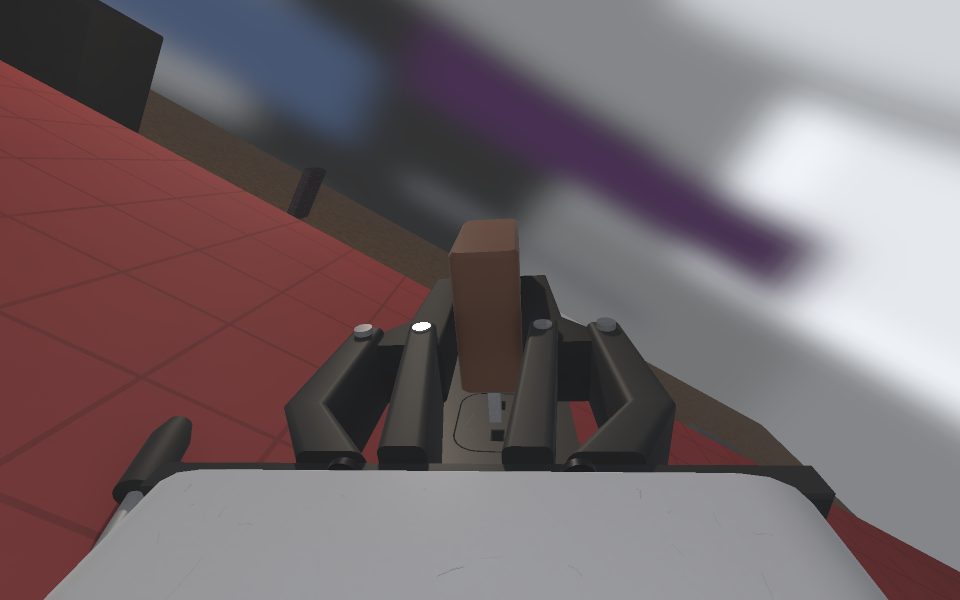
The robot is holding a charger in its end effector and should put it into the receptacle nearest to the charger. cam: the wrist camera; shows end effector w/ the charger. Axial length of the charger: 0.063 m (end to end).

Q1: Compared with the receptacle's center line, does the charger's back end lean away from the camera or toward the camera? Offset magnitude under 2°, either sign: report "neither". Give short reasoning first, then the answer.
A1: If it were straight, the charger would be seen about 60° from end-on
It's seen about 54° from end-on
Its back end leans 60 - 54 = 6° toward the camera, so its leading end points away from the camera
Answer: toward
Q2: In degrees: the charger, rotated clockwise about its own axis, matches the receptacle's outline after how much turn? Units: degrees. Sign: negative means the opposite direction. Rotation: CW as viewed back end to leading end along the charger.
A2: 0
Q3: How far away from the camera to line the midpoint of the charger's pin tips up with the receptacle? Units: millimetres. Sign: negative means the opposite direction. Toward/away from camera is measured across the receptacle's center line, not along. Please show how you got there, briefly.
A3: Leading end at [497, 398], receptacle at [498, 419]
Gap along the axis ≈ 15.8 mm
Pushed straight in, it lands at [497, 434]
Its miss has a component of 15.6 px toward the camera
Scale that way ≈ 1.44 px/mm
Offset = 15.6 / 1.44 = 10.8 mm
Answer: 10.8
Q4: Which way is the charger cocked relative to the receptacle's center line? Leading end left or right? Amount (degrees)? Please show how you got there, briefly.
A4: Leading end at [497, 398]
50 mm back along its center line: [489, 273]
If it were straight, that would be at [496, 268]
The difference has a component of 6.7 px left
At about 2.98 px/mm, that's 6.7 / 2.98 = 2.2 mm
Its back end leans asin(2.2 / 50) = 3° that way, so its leading end points right
Answer: right, 3°
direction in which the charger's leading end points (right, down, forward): [0.07, 0.92, 0.39]
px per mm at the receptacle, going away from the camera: 1.4
